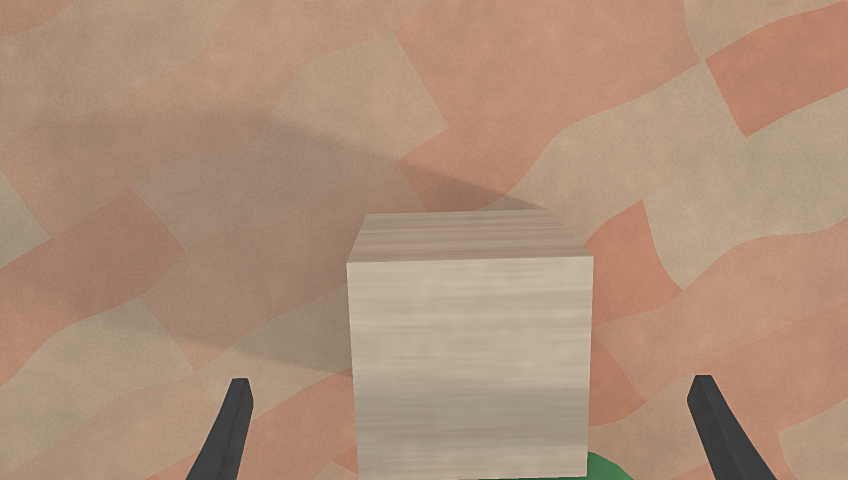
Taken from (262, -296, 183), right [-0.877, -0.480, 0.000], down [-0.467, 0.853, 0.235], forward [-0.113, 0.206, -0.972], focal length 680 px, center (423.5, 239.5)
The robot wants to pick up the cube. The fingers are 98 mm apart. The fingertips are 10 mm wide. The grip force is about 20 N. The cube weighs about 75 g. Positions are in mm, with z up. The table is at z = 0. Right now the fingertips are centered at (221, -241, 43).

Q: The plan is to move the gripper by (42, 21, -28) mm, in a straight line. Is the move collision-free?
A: No
